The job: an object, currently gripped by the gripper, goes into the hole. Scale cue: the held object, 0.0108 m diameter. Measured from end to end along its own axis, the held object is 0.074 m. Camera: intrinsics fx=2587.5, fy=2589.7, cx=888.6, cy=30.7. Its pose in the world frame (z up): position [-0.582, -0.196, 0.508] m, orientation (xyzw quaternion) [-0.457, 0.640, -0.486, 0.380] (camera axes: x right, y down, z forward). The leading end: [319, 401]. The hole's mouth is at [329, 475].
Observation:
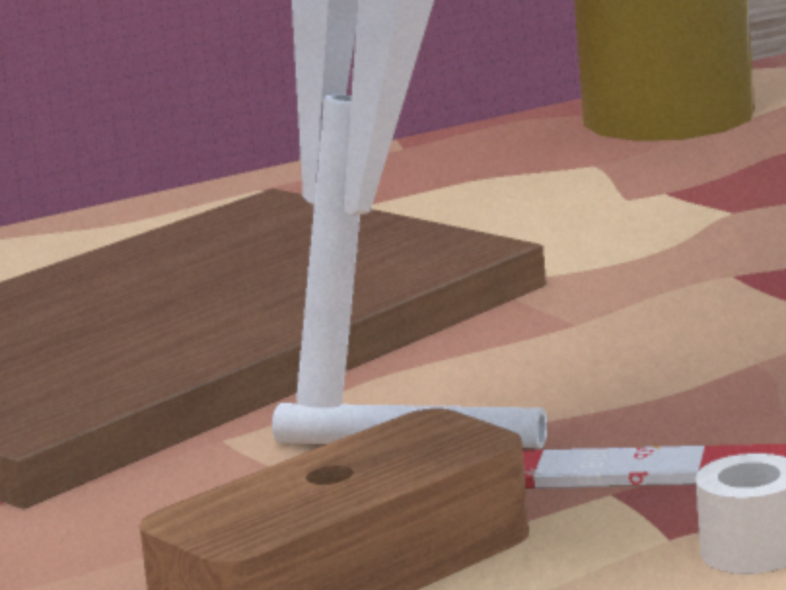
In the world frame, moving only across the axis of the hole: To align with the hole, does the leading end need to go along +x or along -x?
-x
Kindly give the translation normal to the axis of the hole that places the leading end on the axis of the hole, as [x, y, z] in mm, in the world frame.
[-4.2, -0.5, 0.0]
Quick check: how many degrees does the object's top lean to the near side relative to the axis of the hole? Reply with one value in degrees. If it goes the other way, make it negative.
-5
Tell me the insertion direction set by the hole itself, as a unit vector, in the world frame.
[0.00, 0.00, -1.00]
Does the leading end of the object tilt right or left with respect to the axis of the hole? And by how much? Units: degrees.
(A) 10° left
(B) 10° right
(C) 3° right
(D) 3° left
A
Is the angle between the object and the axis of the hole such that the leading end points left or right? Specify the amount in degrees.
10° left
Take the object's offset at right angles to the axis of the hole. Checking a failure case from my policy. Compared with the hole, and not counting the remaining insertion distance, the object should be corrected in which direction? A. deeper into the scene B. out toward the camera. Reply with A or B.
B
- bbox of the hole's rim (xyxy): [305, 465, 353, 484]
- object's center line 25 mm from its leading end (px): [328, 300]
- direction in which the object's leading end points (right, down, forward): [-0.12, 0.99, 0.12]
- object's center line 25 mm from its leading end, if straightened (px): [309, 303]
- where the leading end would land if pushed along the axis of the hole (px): [326, 468]
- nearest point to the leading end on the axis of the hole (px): [323, 407]
